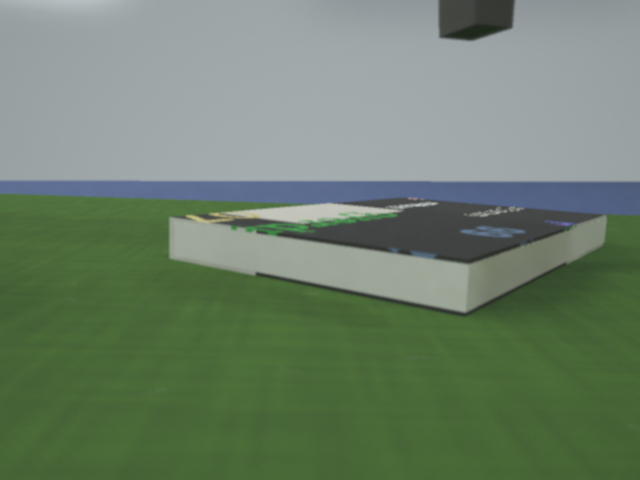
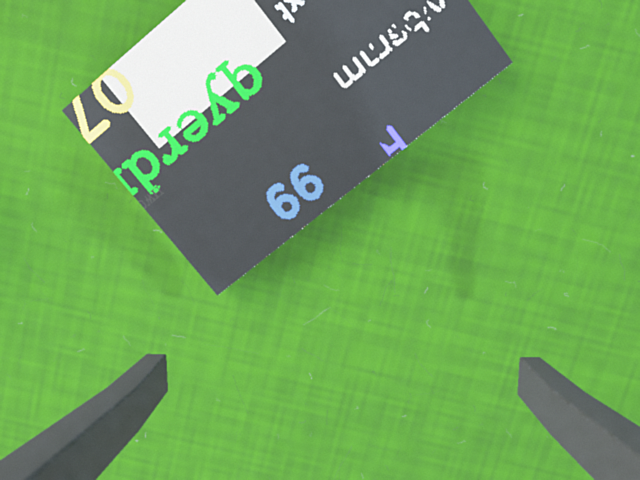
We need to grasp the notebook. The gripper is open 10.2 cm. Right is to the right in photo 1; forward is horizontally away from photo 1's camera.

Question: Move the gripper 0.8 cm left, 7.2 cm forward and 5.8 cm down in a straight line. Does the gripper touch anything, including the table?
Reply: Yes.
